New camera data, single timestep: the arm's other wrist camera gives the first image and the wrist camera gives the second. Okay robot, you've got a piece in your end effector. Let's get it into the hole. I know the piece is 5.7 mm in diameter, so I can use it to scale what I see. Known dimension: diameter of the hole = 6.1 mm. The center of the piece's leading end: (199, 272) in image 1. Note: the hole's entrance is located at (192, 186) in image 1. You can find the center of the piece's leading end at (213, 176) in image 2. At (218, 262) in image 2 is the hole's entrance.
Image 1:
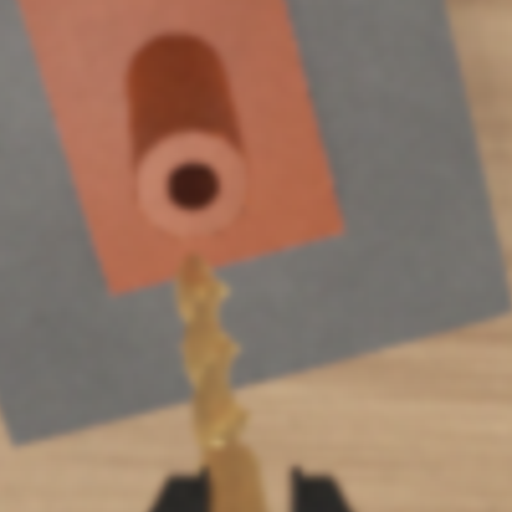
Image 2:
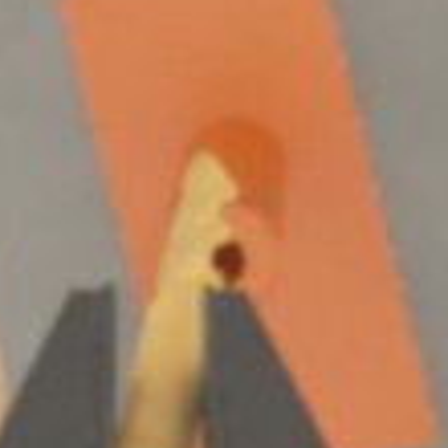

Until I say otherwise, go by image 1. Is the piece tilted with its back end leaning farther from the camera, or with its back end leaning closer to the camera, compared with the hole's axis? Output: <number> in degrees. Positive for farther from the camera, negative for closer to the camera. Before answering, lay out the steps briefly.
Leading end at (199, 272)
30 mm back along its center line: (218, 400)
If it were straight, that would be at (218, 400)
The difference has a component of 0.0 px farther from the camera
At about 9.03 px/mm, that's 0.0 / 9.03 = 0.0 mm
Its back end leans asin(0.0 / 30) = 0° that way
Final answer: 0
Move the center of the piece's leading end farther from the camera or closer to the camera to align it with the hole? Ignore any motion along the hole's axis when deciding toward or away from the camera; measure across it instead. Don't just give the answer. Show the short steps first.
Image 1: leading end at (199, 272), hole at (192, 186)
Image 2: leading end at (213, 176), hole at (218, 262)
Let g be the gap along the axis, d the offset away from image 1's camera, and s the offset to the right in image 1
s ≈ -0.8 mm
In image 1 it looks 9.6 mm out along the axis: 0.37 g + 0.93 d = 9.6
In image 2 it looks -8.7 mm out along the axis: 0.32 g - 0.91 d + 0.27 s = -8.7
Solving: g = 1.3 mm, d = 9.8 mm
Final answer: closer
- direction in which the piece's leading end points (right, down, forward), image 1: [-0.09, -0.30, 0.95]
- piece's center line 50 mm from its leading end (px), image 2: (175, 350)
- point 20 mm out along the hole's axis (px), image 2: (206, 329)
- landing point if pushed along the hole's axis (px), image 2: (214, 172)
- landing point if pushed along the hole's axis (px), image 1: (198, 267)
